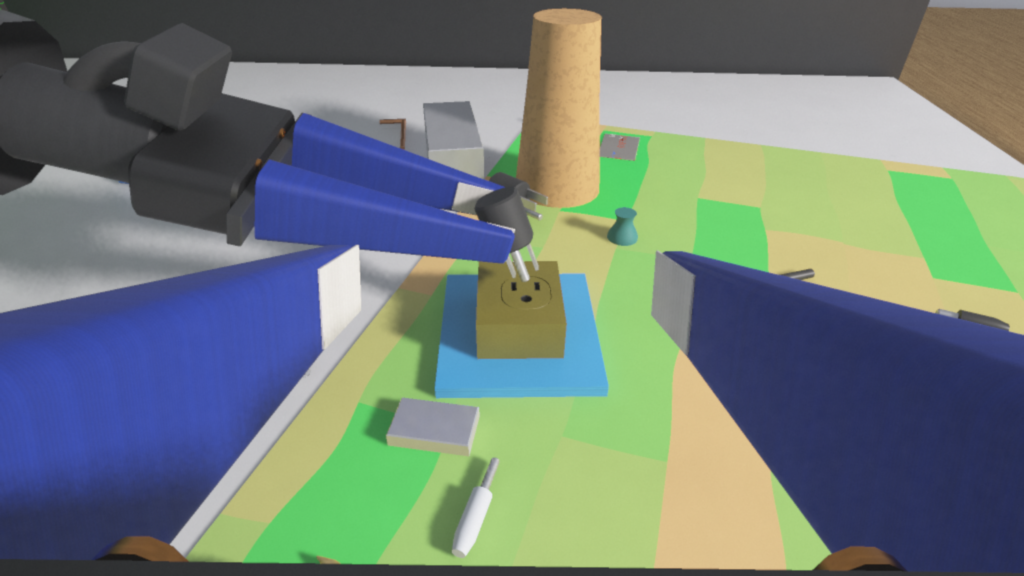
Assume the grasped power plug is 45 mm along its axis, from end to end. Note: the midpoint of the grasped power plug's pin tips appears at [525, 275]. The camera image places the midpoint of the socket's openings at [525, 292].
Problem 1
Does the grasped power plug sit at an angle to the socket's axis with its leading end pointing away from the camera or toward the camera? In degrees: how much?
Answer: Toward, 14°
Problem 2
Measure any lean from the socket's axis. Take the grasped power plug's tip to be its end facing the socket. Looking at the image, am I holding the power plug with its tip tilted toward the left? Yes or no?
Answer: No
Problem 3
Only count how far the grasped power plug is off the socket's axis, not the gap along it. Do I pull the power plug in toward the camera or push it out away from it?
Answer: Push it out away from the camera, 4 mm.
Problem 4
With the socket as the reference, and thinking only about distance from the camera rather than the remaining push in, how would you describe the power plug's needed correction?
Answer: Further from the camera
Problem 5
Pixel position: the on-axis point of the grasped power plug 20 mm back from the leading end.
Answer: [512, 241]
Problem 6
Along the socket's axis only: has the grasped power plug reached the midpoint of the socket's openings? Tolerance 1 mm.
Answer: No
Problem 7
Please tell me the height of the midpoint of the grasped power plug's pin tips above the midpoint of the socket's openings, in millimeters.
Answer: 14 mm
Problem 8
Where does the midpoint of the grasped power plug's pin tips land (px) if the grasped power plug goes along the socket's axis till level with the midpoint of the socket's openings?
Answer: [525, 296]
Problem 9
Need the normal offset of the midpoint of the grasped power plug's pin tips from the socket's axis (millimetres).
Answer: 4 mm
